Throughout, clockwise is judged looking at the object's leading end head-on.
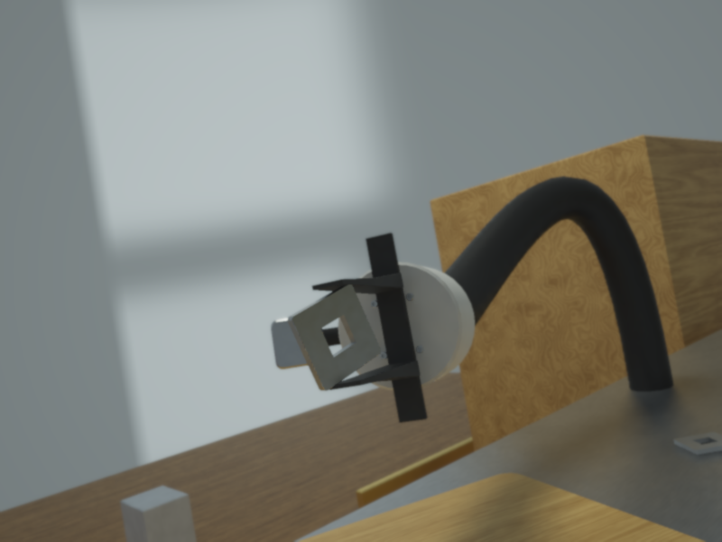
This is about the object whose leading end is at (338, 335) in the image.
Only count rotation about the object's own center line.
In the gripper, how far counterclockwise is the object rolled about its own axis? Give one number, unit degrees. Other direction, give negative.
+19
